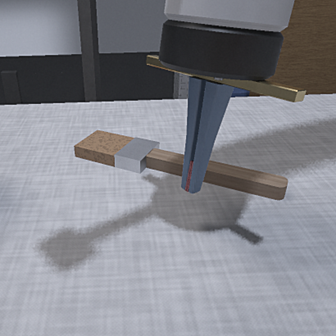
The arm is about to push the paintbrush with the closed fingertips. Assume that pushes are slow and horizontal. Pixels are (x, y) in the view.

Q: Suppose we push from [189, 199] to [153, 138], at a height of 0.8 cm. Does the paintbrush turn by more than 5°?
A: Yes
